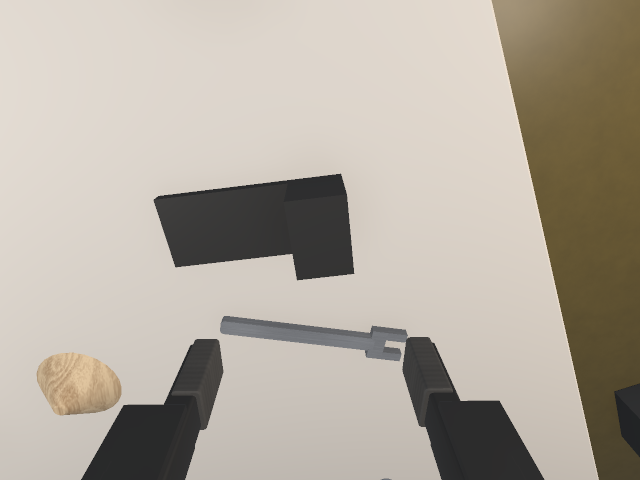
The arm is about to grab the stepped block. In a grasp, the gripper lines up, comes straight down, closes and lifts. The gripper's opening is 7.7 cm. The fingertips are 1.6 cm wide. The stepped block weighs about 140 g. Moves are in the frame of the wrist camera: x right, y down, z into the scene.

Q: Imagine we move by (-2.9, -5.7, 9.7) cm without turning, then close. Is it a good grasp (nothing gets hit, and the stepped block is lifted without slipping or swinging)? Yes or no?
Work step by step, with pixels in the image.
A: Open fingertips: (217, 228) and (328, 228)
Their height above the table: 2.7 cm
Way in: a finger hits the stepped block at (345, 230).
Answer: No

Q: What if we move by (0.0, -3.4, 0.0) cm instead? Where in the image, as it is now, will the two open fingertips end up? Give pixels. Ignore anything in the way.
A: (221, 275) and (403, 274)

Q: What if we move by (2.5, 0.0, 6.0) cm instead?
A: (292, 323) and (423, 322)

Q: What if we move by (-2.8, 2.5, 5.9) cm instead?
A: (200, 366) and (332, 365)

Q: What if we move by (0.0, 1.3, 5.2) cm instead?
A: (246, 349) and (382, 348)
